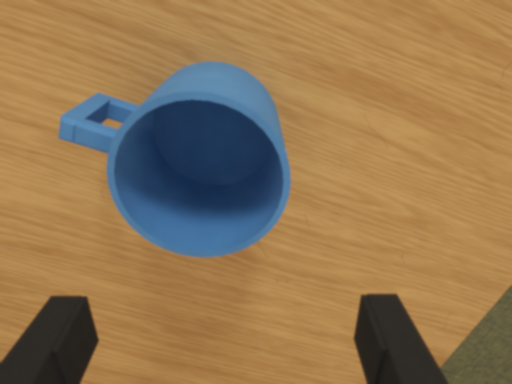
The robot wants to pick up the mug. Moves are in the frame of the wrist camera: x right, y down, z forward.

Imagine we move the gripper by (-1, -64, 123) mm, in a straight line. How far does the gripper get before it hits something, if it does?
About 106 mm

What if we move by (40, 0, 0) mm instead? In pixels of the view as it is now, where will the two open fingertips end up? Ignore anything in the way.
(229, 318) and (491, 316)
